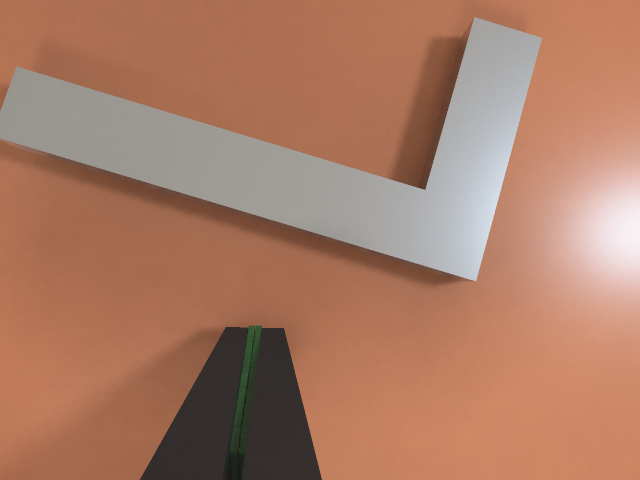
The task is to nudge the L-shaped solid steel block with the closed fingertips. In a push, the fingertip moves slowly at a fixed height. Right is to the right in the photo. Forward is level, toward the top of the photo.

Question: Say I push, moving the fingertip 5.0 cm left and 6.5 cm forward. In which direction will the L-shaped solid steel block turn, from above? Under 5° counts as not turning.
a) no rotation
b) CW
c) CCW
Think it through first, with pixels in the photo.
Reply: The push goes from [255, 346] to [55, 82].
In the photo, it goes mostly up.
The center of mass is at [312, 161].
The push's line passes left of the center of mass.
Pushing up, left of the center of mass, turns it clockwise.
Answer: b
